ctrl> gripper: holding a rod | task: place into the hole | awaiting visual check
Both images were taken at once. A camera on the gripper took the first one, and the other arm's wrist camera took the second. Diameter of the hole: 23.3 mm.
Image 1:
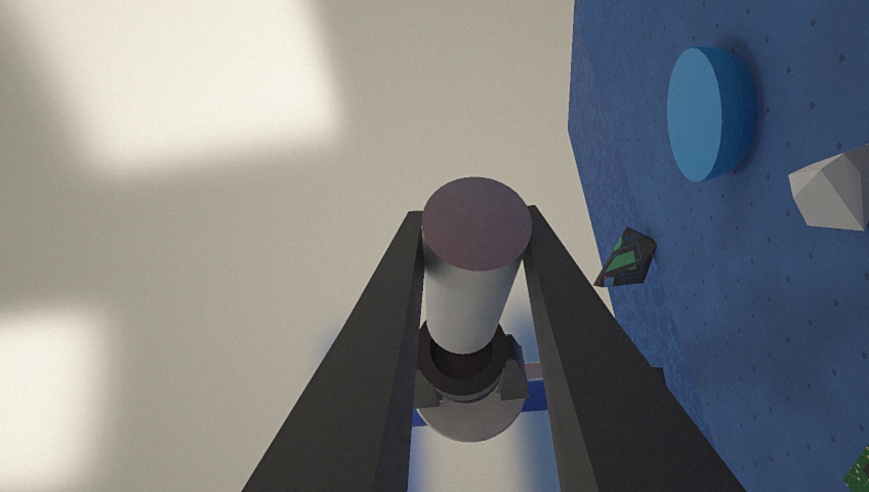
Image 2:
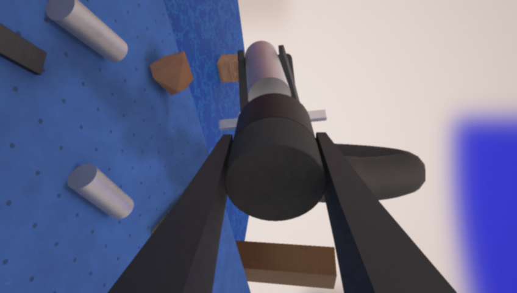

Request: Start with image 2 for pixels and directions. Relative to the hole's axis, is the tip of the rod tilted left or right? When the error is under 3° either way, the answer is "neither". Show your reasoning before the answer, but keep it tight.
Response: Tip at (269, 97)
50 mm back along its center line: (262, 63)
If it were straight, that would be at (269, 69)
The difference has a component of 7.3 px left
At about 1.47 px/mm, that's 7.3 / 1.47 = 5.0 mm
Its tail end leans asin(5.0 / 50) = 6° that way, so its tip points right
Answer: right
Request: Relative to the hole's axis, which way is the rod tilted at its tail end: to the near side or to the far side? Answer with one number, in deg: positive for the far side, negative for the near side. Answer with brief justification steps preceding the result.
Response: Tip at (269, 97)
50 mm back along its center line: (262, 63)
If it were straight, that would be at (269, 69)
The difference has a component of 6.6 px to the near side
At about 1.47 px/mm, that's 6.6 / 1.47 = 4.5 mm
Its tail end leans asin(4.5 / 50) = 5° that way, so its tip points to the far side
Answer: -5
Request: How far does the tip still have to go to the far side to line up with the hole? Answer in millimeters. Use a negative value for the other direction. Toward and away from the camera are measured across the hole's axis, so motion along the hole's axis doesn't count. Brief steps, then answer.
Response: Tip at (269, 97), hole at (273, 128)
Gap along the axis ≈ 25.3 mm
Pushed straight in, it lands at (269, 119)
Its miss has a component of 8.9 px to the near side
Scale that way ≈ 1.94 px/mm
Offset = 8.9 / 1.94 = 4.6 mm
Answer: 4.6
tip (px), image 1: (461, 318)
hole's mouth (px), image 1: (460, 347)
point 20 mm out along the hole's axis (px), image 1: (458, 336)
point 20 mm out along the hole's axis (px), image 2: (273, 109)
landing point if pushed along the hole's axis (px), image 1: (464, 334)
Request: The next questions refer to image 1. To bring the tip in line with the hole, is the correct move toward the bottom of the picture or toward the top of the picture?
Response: down
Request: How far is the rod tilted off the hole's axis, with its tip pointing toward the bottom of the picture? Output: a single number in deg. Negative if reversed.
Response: 6
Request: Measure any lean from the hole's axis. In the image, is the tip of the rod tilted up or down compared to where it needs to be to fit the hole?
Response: down
